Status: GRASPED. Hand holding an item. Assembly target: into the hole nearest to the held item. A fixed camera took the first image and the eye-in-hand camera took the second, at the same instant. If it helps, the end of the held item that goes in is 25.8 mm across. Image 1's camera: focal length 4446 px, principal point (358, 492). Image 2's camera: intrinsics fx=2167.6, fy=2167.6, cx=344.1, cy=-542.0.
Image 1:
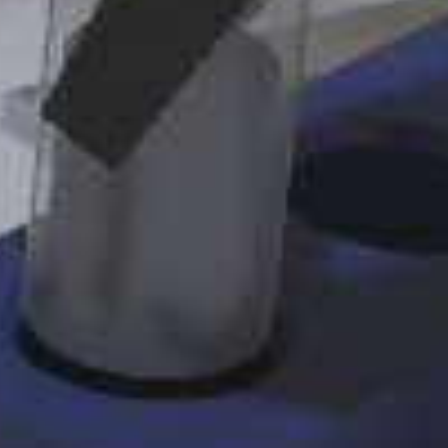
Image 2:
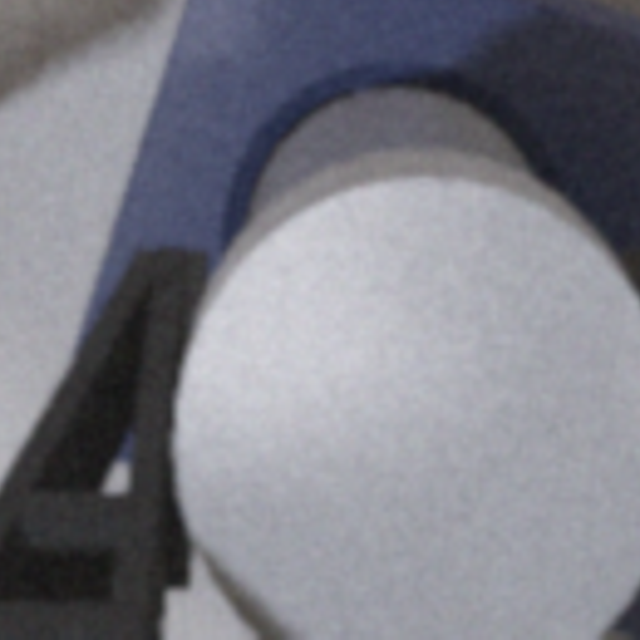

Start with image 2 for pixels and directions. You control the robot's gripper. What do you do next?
It's lined up and straight, so push it straight in.
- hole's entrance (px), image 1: (145, 324)
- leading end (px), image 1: (145, 321)
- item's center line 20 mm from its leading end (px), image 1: (163, 149)
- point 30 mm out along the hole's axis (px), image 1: (171, 63)
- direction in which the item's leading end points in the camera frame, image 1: [-0.12, 0.85, 0.52]
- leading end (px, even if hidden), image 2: (397, 241)
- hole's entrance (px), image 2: (396, 241)
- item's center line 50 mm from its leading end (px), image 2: (423, 417)
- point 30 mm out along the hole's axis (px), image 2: (406, 333)
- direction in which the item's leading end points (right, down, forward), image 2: [-0.01, 0.14, 0.99]
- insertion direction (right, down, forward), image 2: [0.00, 0.14, 0.99]
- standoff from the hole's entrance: 0.3 mm
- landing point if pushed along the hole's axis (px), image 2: (396, 240)
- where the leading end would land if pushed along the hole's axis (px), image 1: (145, 323)
